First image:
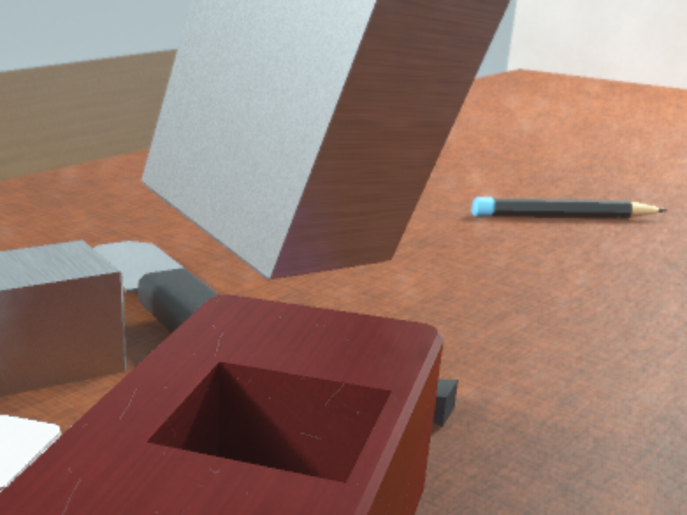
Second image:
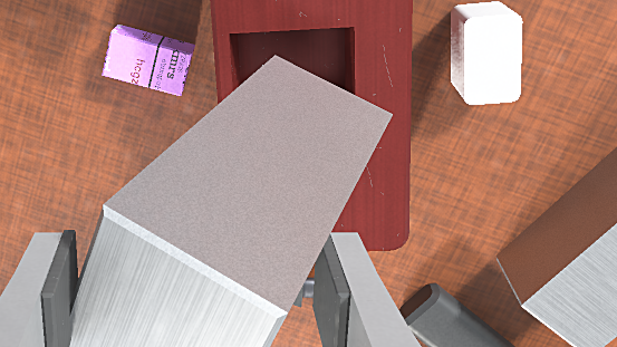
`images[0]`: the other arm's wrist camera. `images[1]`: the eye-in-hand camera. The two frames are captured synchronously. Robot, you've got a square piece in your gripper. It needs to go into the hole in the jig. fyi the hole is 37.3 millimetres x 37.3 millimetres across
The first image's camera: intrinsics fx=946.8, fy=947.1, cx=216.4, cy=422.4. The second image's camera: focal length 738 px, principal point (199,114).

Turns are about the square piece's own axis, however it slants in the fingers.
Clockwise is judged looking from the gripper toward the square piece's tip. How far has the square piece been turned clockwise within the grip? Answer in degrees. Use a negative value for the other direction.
20
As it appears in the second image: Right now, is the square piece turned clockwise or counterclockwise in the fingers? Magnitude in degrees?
20° clockwise
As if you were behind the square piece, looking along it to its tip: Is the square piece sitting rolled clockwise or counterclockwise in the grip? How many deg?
20° clockwise
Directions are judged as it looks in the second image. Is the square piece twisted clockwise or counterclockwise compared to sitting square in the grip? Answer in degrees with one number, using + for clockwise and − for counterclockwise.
20
